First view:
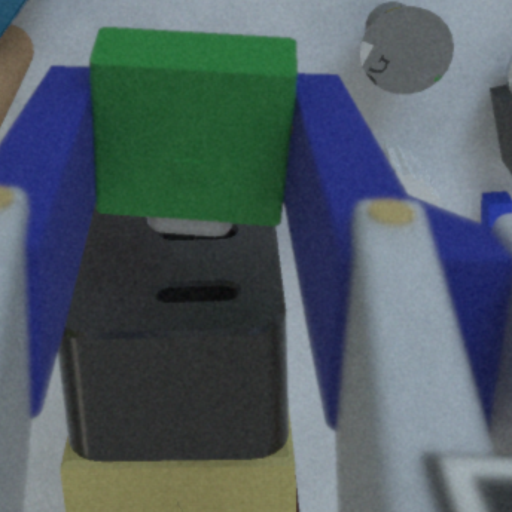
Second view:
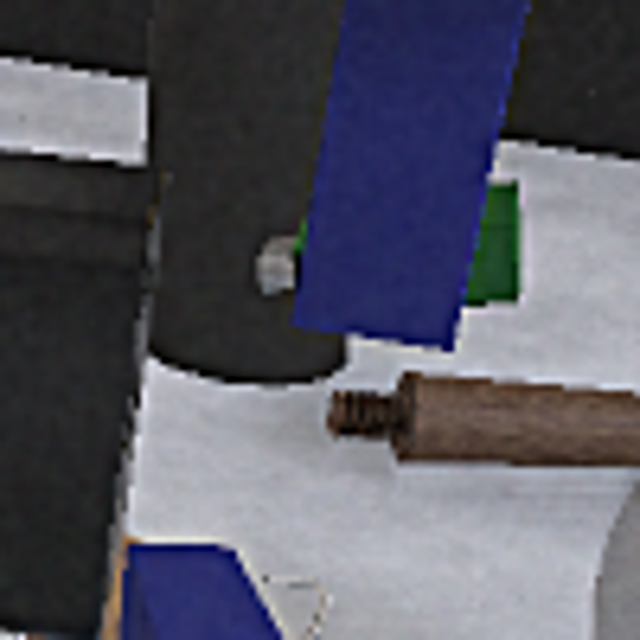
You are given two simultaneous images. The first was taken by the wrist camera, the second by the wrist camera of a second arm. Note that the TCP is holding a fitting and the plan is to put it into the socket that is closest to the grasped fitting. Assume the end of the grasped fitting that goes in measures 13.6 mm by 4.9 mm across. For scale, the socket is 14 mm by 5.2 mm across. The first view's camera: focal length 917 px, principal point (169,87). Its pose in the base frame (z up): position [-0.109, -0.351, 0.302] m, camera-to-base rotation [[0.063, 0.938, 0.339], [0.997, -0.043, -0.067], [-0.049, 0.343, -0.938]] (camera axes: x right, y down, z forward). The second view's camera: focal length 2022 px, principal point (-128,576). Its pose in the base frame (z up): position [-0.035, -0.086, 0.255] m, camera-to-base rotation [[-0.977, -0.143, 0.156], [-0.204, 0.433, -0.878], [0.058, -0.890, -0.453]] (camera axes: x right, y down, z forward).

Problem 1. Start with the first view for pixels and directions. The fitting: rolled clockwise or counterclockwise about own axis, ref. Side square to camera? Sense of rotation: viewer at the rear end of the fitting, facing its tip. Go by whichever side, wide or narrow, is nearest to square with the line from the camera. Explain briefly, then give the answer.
Across its tip, its midline runs from (149,221) to (229,227)
Square to the camera, that would run from (149,222) to (229,225)
So it's rolled about 3° clockwise
Final answer: Clockwise
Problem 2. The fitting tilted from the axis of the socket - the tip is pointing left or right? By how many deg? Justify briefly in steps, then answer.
Tip at (189,224)
30 mm back along its center line: (194,68)
If it were straight, that would be at (177,46)
The difference has a component of 14.5 px right
At about 6.87 px/mm, that's 14.5 / 6.87 = 2.1 mm
Its rear end leans asin(2.1 / 30) = 4° that way, so its tip points left
Final answer: Left, 4°
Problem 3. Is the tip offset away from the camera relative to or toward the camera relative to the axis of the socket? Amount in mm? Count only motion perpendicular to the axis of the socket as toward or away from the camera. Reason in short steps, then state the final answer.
The first view: tip at (189,224), socket at (196,291)
The second view: tip at (265,264), socket at (148,285)
Let g be the gap along the axis, d the offset away from the first view's camera, and s the offset to the right in the first view
s ≈ -0.5 mm
In the first view it looks 10.5 mm out along the axis: 0.84 g + 0.54 d = 10.5
In the second view it looks -4.6 mm across the axis (down is positive): 0.93 d + 0.36 s = -4.6
Solving: g = 15.6 mm, d = -4.8 mm
Final answer: Toward, 4.8 mm
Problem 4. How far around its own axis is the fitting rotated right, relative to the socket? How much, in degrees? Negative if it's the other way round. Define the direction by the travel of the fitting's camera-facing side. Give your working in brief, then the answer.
Across its tip, its midline runs from (149,221) to (229,227)
Matched to the socket, that would run from (149,222) to (229,225)
So it's rolled about 3° left
Final answer: -3
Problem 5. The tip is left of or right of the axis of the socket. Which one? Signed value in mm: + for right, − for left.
-0.5
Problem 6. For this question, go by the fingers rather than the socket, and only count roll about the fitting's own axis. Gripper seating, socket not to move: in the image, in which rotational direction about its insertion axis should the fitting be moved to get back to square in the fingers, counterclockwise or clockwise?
Counterclockwise
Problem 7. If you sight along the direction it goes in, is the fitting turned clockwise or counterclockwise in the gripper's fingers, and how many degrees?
Clockwise, 3 degrees
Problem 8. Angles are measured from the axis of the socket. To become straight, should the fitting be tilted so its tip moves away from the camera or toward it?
It should be tilted so its tip moves toward the camera.
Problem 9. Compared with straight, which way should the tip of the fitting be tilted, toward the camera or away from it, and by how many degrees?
Toward the camera, 15°
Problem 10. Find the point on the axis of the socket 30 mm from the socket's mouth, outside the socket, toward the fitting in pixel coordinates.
(186,129)
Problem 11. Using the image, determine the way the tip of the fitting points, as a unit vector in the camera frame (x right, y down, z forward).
[-0.01, 0.82, 0.57]
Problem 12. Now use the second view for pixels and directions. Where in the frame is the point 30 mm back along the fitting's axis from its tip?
(494,241)
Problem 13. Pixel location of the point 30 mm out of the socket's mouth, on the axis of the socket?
(366,311)
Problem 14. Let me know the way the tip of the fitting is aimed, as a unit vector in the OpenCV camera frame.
[-0.94, 0.05, 0.34]
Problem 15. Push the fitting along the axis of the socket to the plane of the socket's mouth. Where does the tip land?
(152,251)
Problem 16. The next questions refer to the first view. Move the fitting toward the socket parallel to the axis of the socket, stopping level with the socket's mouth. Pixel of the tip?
(194,307)
